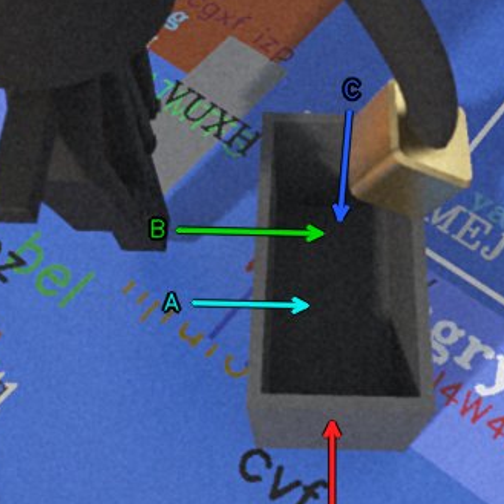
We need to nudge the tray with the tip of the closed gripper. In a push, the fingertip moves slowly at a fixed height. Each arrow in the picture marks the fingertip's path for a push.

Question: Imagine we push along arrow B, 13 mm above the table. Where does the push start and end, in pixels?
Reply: From (178, 230) to (321, 233)

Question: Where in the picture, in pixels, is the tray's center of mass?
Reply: (334, 289)

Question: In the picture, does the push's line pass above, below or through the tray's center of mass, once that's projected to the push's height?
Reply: Above it

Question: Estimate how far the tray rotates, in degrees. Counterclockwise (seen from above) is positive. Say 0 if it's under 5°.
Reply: -23
